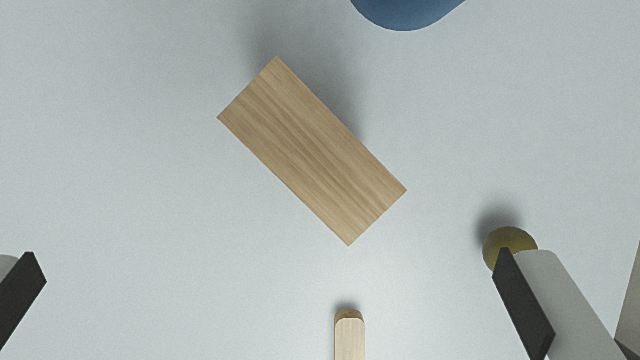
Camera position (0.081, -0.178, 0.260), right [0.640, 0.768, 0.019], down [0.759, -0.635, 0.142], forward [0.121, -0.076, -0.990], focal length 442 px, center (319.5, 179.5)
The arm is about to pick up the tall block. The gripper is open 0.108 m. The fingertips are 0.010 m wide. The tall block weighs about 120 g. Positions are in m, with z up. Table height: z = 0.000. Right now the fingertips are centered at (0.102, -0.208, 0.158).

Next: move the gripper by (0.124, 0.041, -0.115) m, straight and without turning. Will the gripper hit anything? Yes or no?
No

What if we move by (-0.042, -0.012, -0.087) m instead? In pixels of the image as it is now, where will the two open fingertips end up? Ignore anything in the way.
(74, 140) and (330, 139)

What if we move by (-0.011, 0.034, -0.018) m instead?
(142, 134) and (543, 132)

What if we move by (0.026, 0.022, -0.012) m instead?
(197, 271) and (598, 267)
